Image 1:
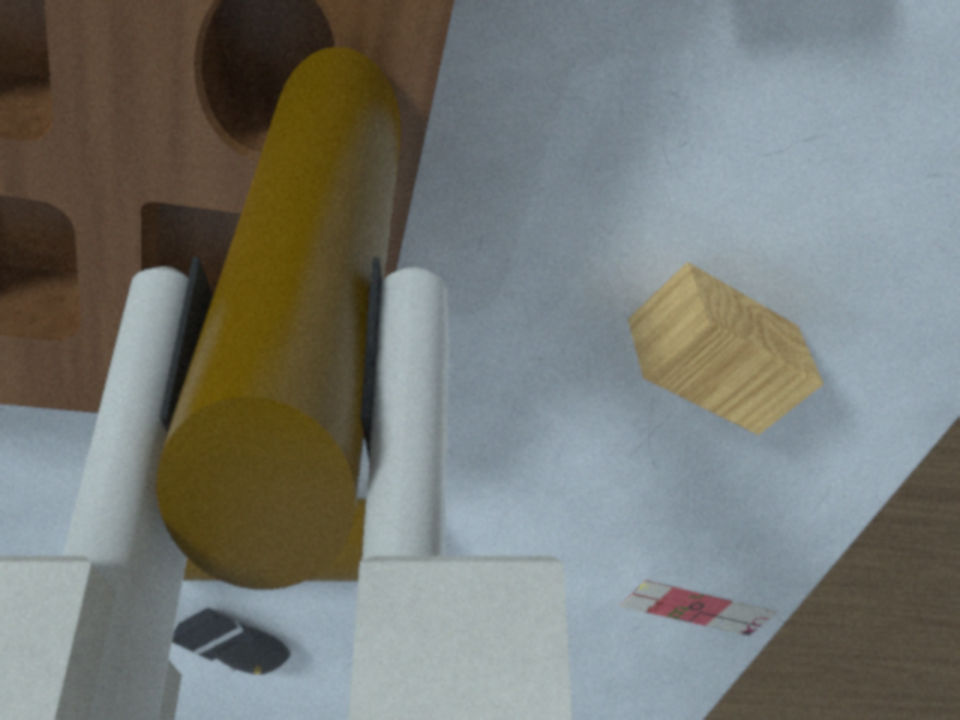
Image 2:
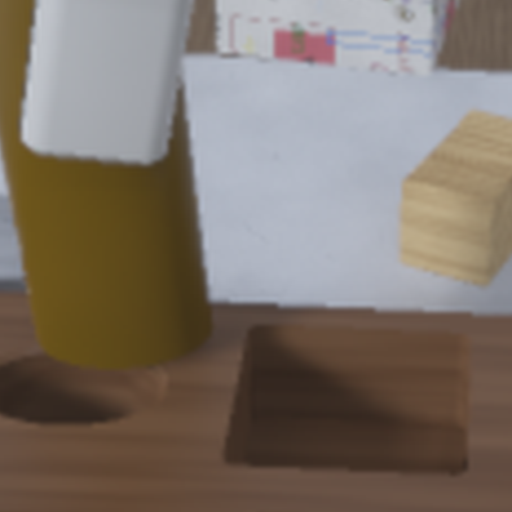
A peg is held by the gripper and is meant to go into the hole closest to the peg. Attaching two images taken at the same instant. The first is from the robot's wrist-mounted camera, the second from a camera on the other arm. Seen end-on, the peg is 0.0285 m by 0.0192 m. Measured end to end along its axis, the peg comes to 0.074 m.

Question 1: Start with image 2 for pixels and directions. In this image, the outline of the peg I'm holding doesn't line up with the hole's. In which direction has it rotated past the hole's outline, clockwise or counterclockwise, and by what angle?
Counterclockwise, 3°.

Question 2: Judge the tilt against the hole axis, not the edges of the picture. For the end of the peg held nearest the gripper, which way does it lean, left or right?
left

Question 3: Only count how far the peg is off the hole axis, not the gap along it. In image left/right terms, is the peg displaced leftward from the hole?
No

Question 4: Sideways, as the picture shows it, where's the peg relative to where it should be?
Too far right

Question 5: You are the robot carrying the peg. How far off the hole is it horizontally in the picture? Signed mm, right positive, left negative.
+9.4 mm

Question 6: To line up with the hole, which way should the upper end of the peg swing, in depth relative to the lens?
Away from the lens

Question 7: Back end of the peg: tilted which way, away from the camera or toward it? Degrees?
Toward the camera, 4°

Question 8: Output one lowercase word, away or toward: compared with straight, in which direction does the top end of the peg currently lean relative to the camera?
toward

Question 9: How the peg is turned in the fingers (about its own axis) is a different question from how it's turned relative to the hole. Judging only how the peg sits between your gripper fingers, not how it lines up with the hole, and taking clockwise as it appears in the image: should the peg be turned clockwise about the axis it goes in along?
No

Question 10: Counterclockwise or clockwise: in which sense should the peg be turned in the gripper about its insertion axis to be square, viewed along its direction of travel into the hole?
Counterclockwise

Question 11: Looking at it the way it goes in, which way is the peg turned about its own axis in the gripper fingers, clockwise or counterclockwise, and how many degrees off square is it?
10° clockwise

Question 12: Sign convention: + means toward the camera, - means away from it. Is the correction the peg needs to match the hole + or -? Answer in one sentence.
The correction is +.
